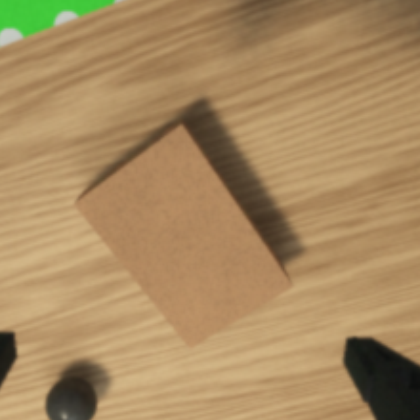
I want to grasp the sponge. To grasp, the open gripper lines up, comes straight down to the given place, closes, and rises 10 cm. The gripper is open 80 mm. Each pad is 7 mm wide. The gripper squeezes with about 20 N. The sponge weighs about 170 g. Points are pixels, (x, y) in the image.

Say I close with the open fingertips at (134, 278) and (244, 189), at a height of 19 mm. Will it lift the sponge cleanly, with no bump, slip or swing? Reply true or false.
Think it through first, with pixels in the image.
Way in: clear.
The fingers overlap it by 11 mm from their tips.
Width at the pads: 69 mm
Once gripped, the pads press on it about 5° from head-on.
Weight: about 170 g
Center of mass: (186, 237), 1 mm horizontally from the middle of where it's gripped
The pads can hold that.
Answer: true
